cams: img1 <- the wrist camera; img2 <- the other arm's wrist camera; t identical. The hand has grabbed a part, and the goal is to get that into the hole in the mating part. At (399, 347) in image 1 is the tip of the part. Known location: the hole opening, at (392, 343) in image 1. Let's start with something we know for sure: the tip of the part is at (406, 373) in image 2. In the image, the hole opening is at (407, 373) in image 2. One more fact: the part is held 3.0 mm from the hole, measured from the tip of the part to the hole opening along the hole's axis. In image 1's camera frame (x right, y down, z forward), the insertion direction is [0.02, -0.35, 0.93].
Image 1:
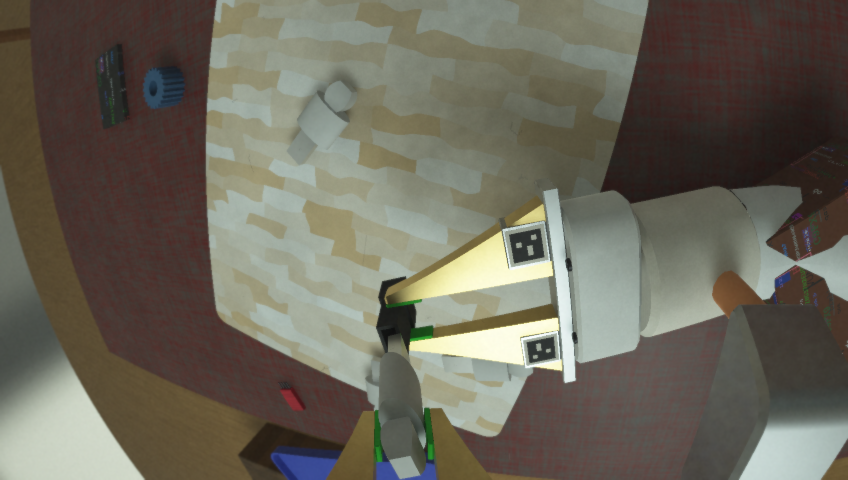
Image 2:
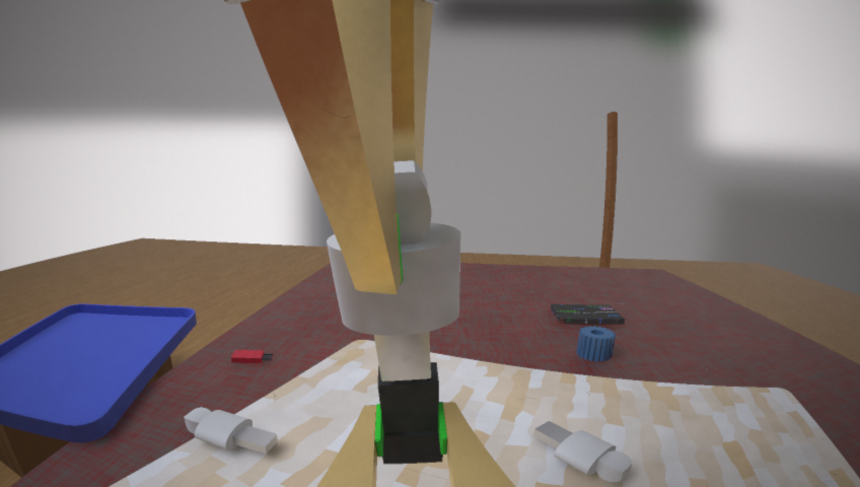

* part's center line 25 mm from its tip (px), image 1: (401, 390)
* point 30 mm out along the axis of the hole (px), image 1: (385, 394)
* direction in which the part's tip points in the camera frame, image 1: [-0.08, -0.36, 0.93]
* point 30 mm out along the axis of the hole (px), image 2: (403, 283)
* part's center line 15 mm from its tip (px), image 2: (402, 334)
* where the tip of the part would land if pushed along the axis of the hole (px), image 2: (406, 380)
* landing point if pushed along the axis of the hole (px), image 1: (399, 342)
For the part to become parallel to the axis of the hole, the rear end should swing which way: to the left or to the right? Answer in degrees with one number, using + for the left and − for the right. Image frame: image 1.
5.4
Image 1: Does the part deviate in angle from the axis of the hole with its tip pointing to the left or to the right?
left
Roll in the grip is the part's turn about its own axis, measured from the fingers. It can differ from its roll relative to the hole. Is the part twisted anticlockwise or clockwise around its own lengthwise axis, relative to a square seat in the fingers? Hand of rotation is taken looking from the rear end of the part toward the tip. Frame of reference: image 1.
anticlockwise
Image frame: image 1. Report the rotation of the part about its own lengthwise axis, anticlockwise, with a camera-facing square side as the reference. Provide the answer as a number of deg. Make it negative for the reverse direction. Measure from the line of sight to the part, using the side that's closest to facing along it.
14.7
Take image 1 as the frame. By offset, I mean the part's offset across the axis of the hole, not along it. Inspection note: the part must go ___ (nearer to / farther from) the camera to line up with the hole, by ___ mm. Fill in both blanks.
Farther from, 1 mm
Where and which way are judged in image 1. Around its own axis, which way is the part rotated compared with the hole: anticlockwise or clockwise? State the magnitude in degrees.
0.6° anticlockwise
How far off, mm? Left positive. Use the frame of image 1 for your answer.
-3 mm
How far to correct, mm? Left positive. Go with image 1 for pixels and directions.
3 mm
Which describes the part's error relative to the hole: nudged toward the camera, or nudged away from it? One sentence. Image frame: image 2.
It's nudged toward the camera.
